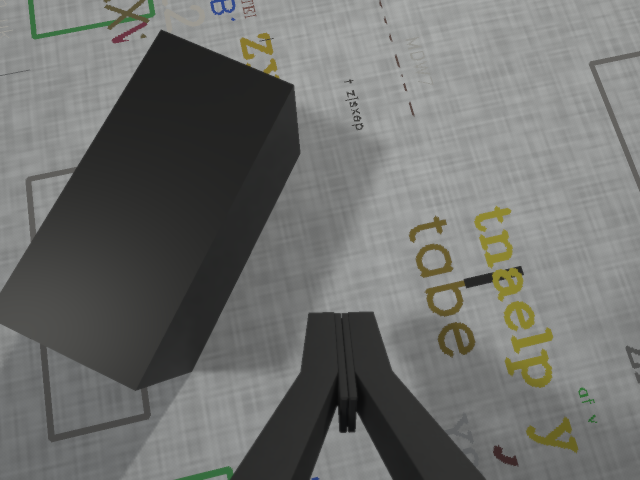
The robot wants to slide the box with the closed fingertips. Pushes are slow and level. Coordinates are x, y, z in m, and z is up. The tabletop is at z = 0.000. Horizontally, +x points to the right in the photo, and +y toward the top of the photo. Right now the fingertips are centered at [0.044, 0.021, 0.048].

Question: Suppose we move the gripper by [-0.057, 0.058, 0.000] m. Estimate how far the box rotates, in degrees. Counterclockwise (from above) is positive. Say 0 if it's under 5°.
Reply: 19
